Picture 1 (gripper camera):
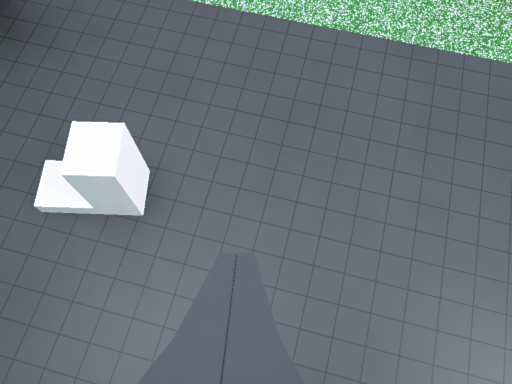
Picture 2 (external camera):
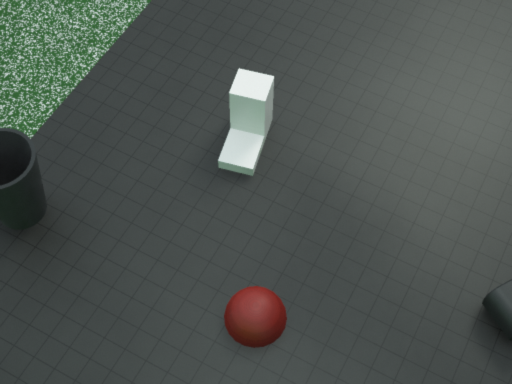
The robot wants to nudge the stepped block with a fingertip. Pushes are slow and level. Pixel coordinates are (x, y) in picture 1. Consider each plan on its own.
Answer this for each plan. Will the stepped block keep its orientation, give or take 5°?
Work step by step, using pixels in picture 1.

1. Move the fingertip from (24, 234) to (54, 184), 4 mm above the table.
Center of mass: (102, 175)
Looking along the push, its line passes 42 mm left of the center of mass.
Pushing on the left turns it clockwise.
Answer: No.

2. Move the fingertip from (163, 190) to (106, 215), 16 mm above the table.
Center of mass: (102, 175)
Looking along the push, its line passes 22 mm left of the center of mass.
Pushing on the left turns it clockwise.
Answer: No.
